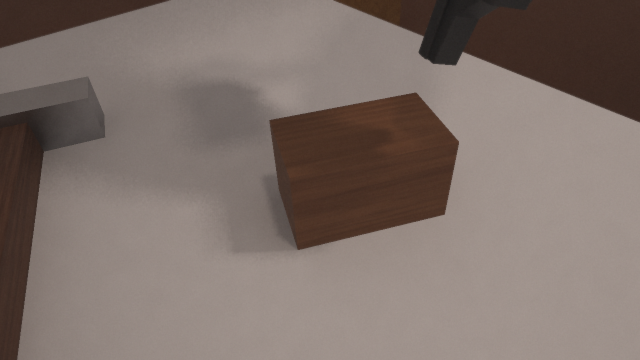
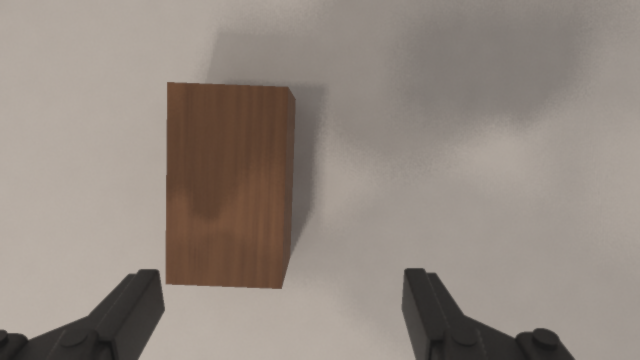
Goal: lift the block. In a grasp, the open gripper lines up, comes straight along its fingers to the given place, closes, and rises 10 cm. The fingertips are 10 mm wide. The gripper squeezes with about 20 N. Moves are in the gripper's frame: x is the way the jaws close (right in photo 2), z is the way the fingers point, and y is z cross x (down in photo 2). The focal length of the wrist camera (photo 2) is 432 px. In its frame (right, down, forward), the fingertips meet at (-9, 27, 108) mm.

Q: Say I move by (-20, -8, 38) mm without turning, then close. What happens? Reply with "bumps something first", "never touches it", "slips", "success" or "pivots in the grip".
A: success
